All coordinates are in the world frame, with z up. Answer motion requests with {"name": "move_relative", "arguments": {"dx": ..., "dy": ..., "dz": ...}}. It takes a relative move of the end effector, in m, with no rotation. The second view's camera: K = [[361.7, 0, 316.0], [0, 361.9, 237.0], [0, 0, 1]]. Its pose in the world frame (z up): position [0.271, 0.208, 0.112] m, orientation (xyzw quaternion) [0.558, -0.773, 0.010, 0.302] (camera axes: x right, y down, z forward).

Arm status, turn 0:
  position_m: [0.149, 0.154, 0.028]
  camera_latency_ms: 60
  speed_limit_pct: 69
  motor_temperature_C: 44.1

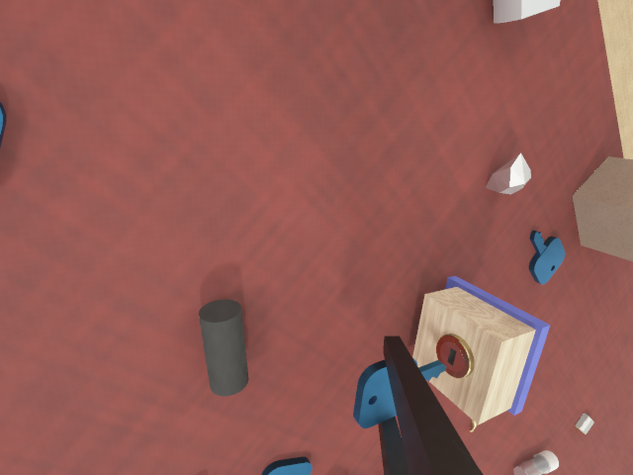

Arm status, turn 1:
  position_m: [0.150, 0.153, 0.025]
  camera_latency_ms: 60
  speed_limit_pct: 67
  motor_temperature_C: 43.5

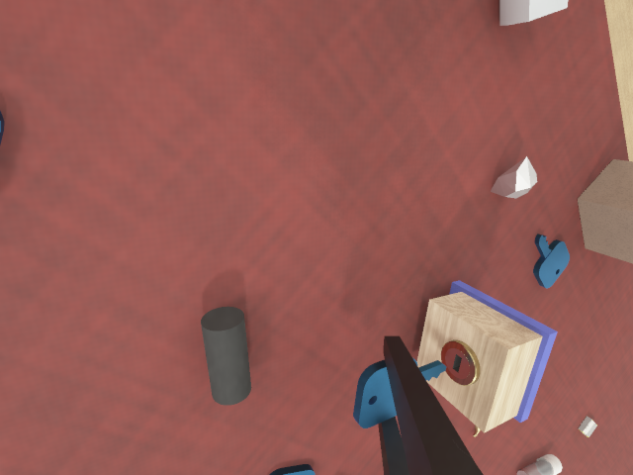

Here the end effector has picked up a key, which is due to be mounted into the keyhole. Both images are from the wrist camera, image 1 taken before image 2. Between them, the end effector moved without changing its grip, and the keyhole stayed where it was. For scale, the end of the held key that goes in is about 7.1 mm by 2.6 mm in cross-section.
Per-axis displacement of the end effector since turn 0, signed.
[0.001, -0.001, -0.003]

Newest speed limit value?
67%

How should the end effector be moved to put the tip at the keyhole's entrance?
{"name": "move_relative", "arguments": {"dx": -0.002, "dy": -0.007, "dz": 0.001}}
